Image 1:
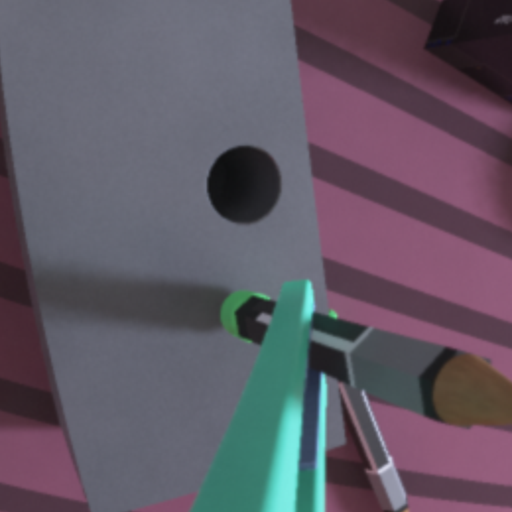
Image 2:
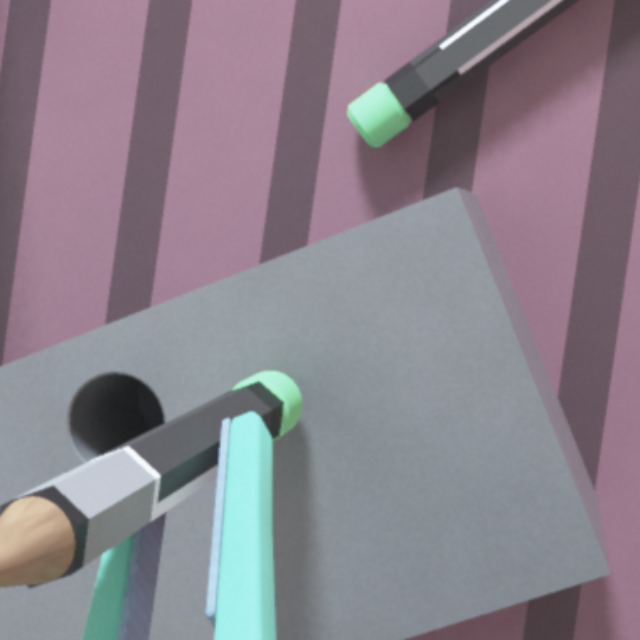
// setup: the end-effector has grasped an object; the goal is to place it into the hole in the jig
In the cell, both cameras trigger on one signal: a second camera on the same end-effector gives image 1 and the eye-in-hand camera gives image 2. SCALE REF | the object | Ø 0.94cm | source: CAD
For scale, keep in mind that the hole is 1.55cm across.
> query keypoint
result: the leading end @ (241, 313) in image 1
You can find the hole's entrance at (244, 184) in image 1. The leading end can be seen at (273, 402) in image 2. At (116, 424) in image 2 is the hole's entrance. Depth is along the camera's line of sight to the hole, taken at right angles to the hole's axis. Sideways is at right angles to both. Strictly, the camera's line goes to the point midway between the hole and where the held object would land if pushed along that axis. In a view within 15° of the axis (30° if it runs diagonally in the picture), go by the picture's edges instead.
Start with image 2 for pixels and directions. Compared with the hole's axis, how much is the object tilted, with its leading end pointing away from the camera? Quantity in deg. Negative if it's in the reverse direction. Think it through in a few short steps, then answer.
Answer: If it were straight, the object would be seen about 14° from end-on
It's seen about 20° from end-on
Its rear end leans 20 - 14 = 6° farther from the camera, so its leading end points closer to the camera
=> -6
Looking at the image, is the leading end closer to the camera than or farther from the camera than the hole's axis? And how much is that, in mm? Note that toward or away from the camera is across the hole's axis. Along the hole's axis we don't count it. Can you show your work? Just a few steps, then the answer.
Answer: Image 2: leading end at (273, 402), hole at (116, 424)
Image 1: leading end at (241, 313), hole at (244, 184)
Let g be the gap along the axis, d the offset away from image 2's camera, and s the offset downward in image 2
s ≈ 8.2 mm
In image 2 it looks -22.4 mm out along the axis: 0.36 g + 0.93 d - 0.05 s = -22.4
In image 1 it looks 3.4 mm out along the axis: 0.35 g - 0.41 d - 0.84 s = 3.4
Solving: g = 1.2 mm, d = -24.1 mm
=> closer, 24.1 mm
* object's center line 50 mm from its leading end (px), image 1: (359, 355)
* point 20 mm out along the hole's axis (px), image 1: (284, 191)
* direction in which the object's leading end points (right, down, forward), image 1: [-0.44, 0.01, 0.90]
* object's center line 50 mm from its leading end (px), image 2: (139, 479)
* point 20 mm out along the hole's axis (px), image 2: (68, 446)
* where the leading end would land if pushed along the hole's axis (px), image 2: (275, 400)
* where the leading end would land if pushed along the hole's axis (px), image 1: (239, 311)
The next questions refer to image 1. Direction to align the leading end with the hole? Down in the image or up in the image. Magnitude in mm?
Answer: up, 23.8 mm
